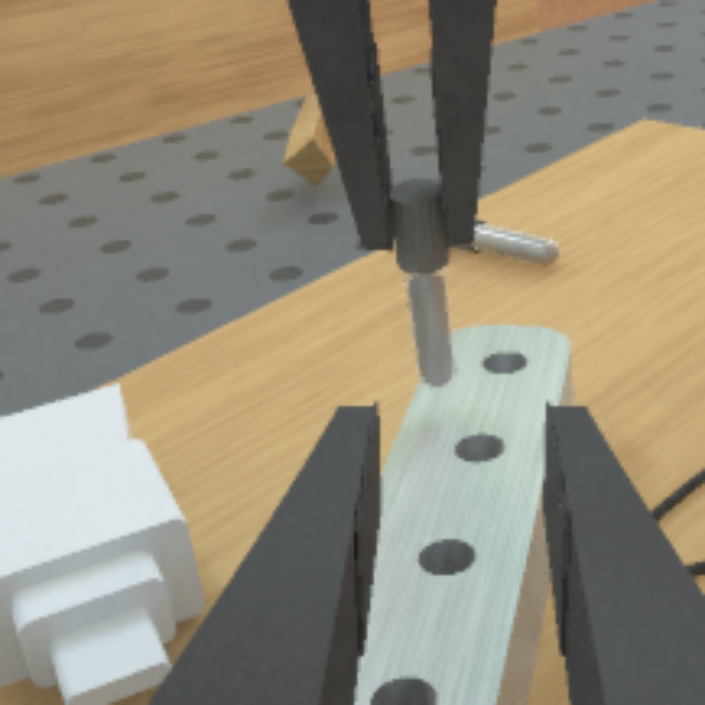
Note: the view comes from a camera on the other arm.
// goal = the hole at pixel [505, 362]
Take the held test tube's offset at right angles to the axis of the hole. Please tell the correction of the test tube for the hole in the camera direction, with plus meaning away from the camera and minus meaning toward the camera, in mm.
+16.1 mm
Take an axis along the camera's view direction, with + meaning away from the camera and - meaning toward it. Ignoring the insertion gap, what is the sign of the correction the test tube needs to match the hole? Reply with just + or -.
+
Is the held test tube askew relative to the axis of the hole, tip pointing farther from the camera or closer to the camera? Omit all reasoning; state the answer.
Farther
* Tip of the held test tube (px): (438, 386)
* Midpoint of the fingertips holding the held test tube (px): (419, 230)
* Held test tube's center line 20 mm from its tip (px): (428, 304)
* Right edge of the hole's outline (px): (527, 360)
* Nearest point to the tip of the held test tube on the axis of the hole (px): (503, 343)
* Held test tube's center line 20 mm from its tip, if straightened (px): (429, 298)
